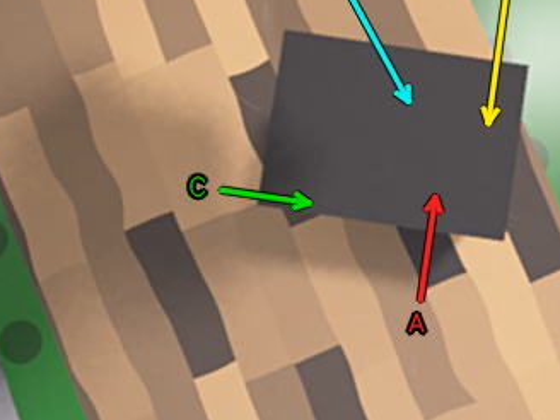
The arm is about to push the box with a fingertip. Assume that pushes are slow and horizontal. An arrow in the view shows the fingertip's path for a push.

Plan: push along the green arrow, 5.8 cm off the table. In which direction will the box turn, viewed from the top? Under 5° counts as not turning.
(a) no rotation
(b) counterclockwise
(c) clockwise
b
